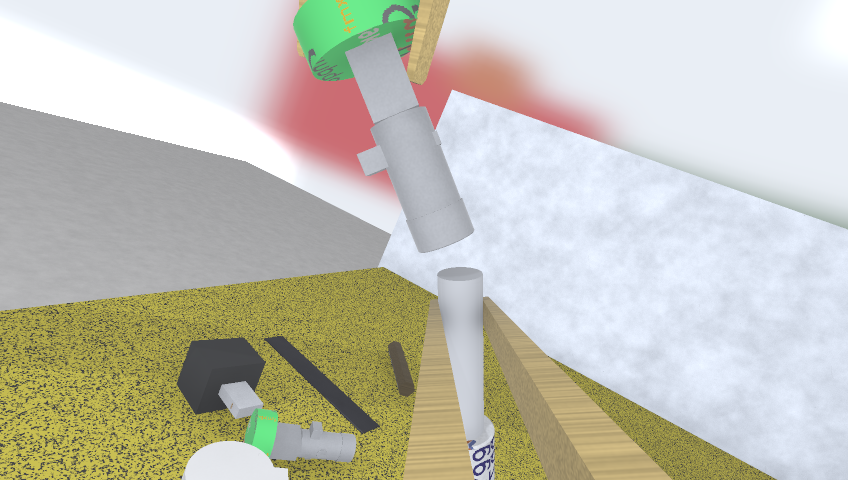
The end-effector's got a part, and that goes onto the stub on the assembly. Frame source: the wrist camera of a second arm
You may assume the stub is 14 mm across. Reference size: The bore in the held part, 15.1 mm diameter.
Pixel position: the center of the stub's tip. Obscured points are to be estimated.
[459, 273]
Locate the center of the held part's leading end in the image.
[446, 241]
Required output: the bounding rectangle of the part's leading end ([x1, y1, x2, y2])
[418, 229, 474, 253]
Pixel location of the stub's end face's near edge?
[460, 281]
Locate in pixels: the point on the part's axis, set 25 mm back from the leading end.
[416, 164]
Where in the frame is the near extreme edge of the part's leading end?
[445, 247]
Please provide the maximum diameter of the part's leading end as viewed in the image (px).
60
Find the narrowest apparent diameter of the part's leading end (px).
9
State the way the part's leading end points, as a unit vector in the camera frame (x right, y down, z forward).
[0.37, 0.92, 0.16]
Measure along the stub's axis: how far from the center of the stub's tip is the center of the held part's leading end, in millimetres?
10.0 mm
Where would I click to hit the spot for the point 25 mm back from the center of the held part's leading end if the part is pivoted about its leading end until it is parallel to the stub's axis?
[444, 158]
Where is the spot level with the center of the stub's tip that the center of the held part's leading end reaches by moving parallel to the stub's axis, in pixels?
[447, 272]
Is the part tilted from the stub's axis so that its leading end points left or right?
Right
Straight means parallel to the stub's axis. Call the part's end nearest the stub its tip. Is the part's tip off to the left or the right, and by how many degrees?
The right, 20°
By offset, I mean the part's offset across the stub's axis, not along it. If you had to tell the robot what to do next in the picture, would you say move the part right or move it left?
I'd say move it right.
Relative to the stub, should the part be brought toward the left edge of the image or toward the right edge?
It should be brought toward the right edge.
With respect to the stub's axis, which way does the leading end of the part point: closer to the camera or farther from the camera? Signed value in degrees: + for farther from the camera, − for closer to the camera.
-4
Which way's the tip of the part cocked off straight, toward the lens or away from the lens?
Toward
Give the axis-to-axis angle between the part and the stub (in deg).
20
